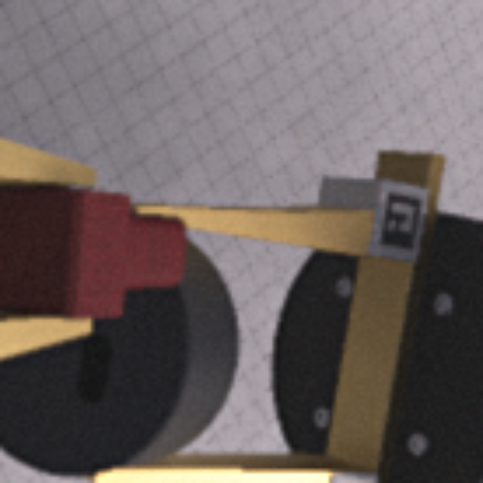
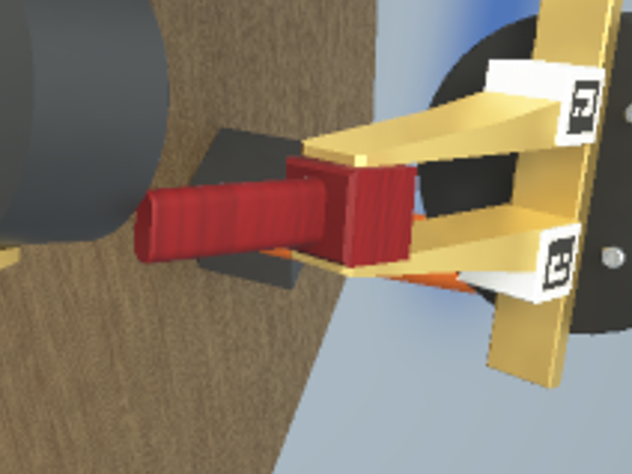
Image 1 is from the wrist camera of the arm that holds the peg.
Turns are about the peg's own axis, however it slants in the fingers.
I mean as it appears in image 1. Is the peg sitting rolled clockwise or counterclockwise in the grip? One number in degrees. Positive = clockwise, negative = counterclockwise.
3
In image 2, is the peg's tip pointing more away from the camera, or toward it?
Toward
